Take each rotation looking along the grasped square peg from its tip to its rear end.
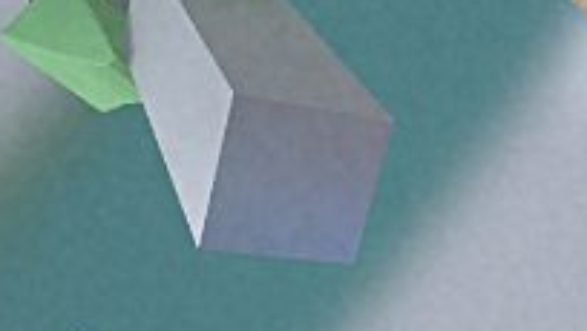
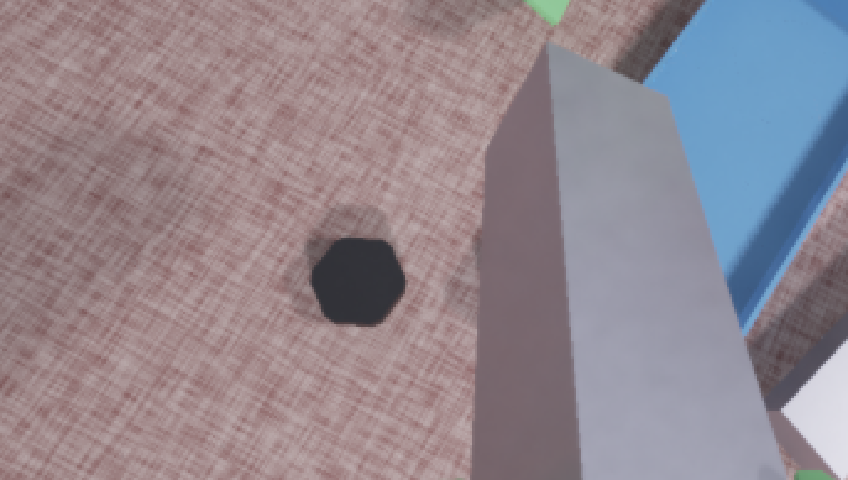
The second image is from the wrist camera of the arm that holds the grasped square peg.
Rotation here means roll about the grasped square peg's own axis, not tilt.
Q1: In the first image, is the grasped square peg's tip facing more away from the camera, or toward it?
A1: toward
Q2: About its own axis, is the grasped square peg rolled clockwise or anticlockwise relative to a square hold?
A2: anticlockwise
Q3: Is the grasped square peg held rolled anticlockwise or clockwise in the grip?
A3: anticlockwise
